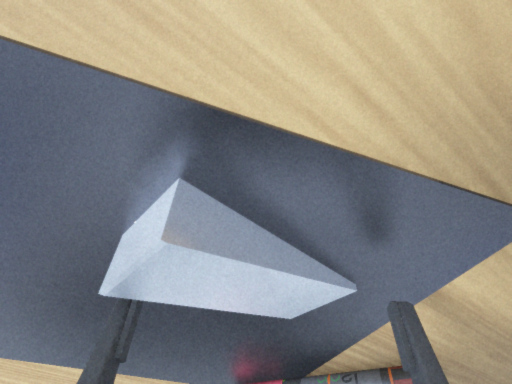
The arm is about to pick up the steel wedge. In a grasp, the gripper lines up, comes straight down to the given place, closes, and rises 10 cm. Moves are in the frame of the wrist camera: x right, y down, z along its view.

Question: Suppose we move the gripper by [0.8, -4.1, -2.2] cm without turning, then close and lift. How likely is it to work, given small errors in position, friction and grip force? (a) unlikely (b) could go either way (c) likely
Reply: a

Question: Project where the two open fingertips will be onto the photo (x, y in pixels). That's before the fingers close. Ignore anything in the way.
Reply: [143, 190] and [444, 194]

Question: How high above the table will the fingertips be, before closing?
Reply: 0.2 cm

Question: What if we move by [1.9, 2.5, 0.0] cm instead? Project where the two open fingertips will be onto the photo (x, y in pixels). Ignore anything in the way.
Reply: [192, 362] and [439, 370]

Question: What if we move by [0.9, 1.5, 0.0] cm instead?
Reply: [166, 338] and [412, 345]

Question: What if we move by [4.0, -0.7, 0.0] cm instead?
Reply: [245, 279] and [494, 285]
